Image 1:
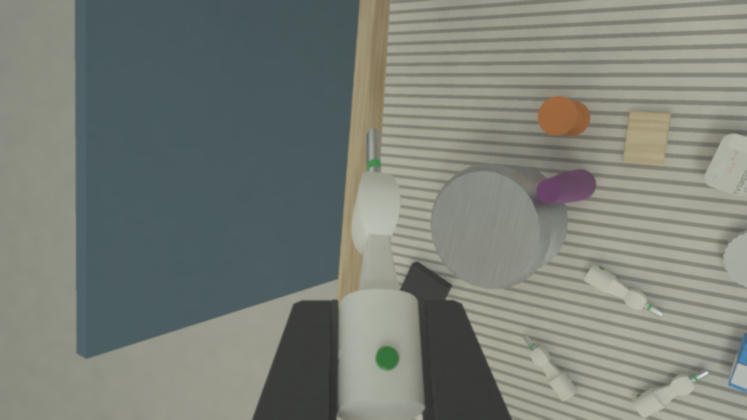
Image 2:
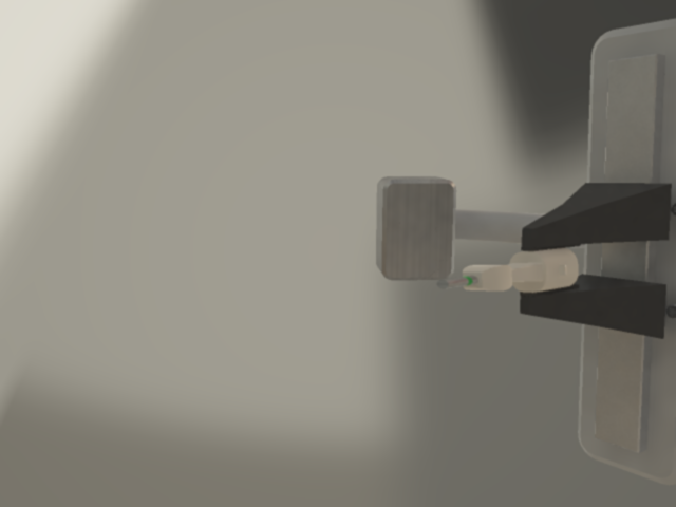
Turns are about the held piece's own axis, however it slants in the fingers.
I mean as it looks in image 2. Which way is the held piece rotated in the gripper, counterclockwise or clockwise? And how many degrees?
counterclockwise, 6°

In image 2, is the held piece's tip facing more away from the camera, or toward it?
toward
